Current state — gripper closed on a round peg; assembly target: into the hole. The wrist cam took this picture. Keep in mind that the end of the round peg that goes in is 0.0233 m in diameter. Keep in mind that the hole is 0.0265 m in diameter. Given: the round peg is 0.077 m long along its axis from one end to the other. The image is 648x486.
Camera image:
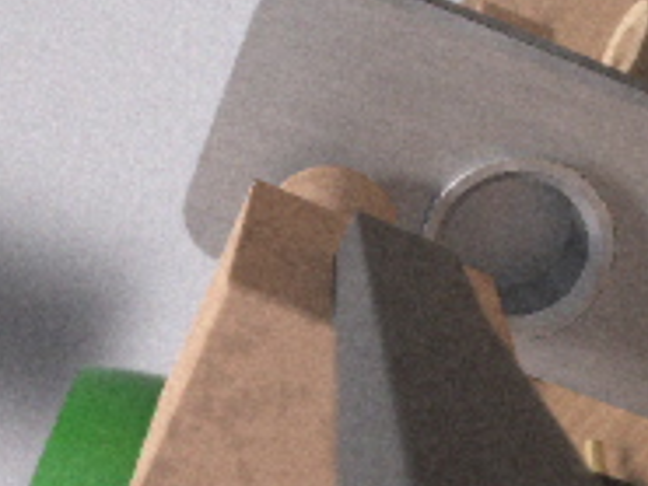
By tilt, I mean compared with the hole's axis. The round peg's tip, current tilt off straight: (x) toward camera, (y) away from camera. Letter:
x
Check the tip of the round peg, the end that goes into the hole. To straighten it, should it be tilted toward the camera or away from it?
Away from it
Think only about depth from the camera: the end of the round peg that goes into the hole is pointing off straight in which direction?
Toward the camera
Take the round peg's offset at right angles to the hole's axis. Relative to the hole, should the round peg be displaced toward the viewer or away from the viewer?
Away from the viewer
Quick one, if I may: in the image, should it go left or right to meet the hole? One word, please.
right
